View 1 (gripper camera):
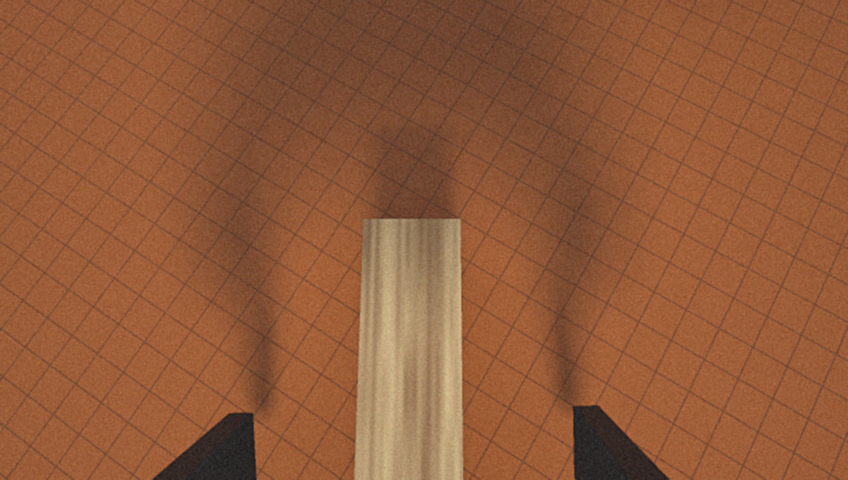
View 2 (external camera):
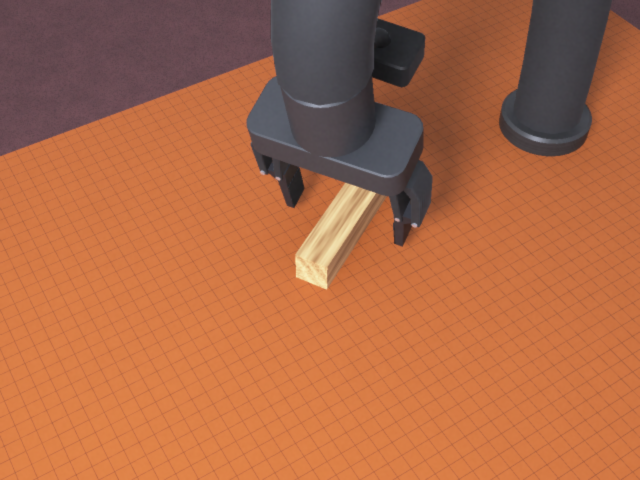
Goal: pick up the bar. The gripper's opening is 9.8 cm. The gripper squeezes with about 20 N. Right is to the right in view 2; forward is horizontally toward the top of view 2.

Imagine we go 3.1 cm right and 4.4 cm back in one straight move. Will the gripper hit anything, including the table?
Yes.
